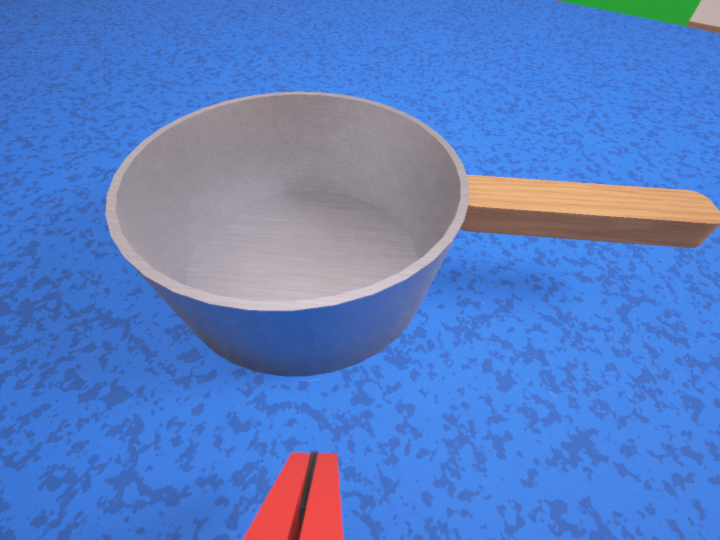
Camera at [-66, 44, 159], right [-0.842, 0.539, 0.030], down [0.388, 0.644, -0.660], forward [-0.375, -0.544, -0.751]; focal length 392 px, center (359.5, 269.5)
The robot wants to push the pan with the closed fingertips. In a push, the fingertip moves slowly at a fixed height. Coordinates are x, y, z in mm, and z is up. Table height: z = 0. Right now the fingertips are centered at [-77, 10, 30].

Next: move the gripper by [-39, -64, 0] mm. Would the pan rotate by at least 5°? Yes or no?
No

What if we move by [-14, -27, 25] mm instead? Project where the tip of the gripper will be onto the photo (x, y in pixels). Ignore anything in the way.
[309, 334]
